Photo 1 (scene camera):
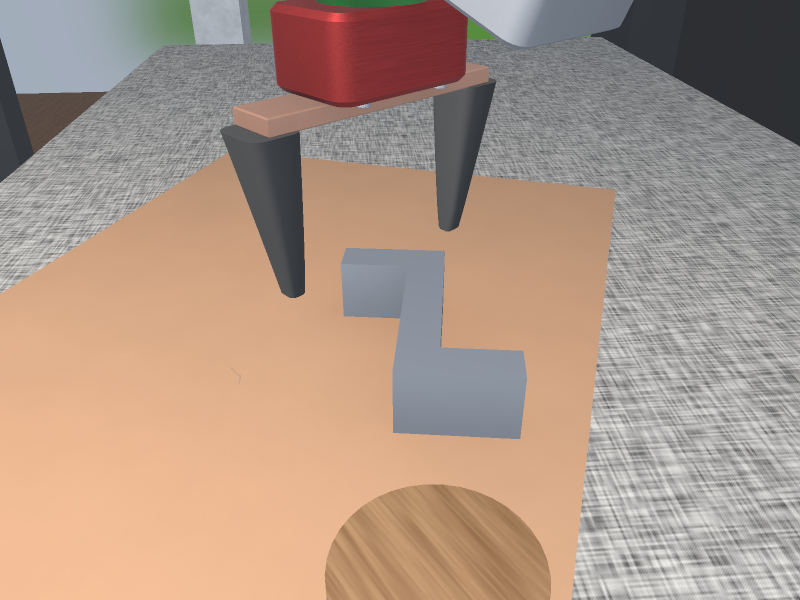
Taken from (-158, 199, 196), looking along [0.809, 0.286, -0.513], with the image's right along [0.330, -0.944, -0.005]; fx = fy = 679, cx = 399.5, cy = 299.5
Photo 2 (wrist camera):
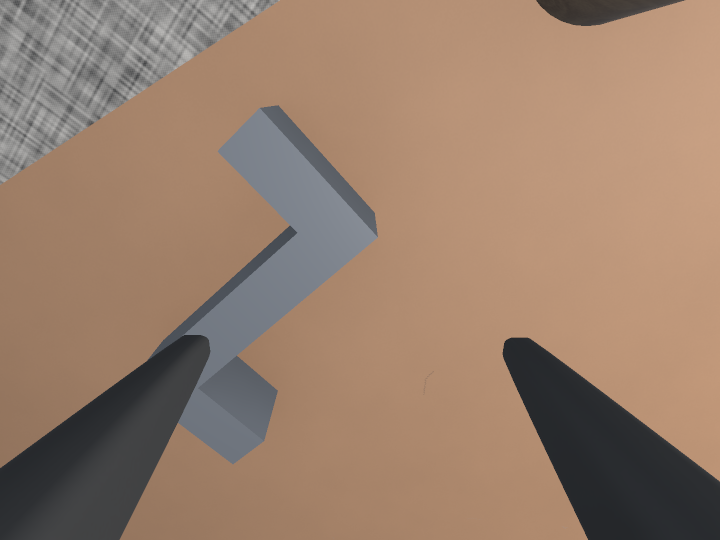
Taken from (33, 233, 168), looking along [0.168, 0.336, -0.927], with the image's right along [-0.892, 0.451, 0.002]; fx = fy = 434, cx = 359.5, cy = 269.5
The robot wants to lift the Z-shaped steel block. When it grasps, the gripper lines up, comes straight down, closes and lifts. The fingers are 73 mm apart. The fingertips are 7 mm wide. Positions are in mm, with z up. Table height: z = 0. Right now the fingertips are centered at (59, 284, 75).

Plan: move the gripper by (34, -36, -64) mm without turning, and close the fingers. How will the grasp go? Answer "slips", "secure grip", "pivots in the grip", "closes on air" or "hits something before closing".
hits something before closing

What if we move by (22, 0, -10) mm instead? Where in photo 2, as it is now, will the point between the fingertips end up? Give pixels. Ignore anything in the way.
(287, 357)

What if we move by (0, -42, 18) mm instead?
(249, 220)

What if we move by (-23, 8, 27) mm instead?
(487, 412)
